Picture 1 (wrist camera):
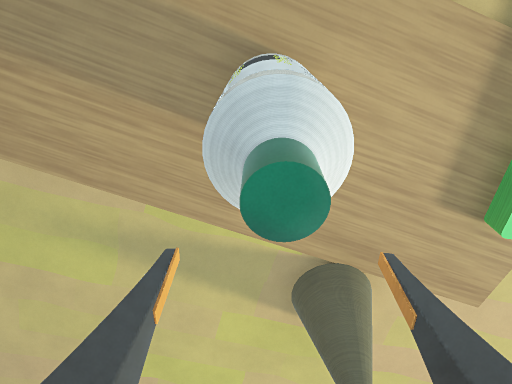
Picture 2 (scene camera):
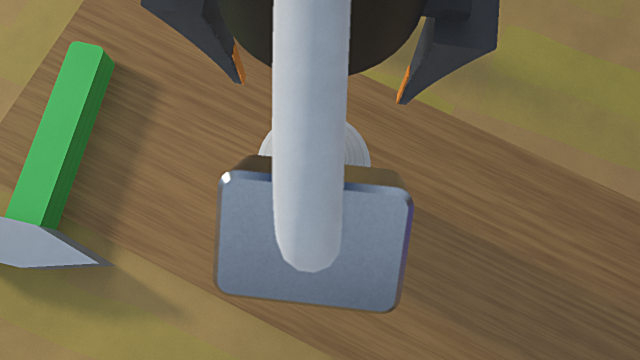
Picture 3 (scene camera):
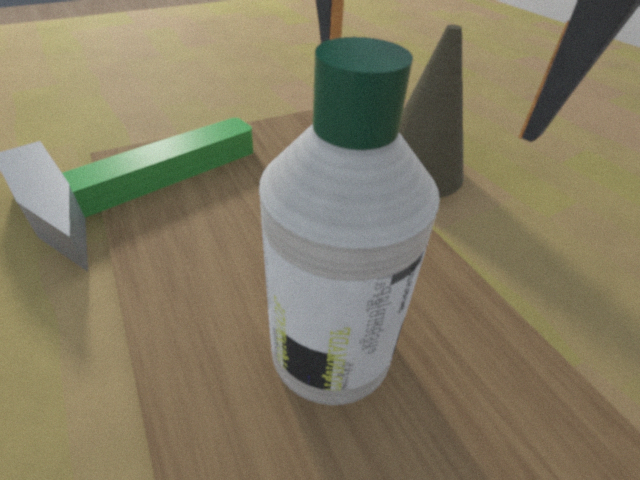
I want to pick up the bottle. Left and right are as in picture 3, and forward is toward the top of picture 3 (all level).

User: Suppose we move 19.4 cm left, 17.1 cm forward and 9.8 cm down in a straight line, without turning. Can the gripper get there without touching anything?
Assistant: Yes
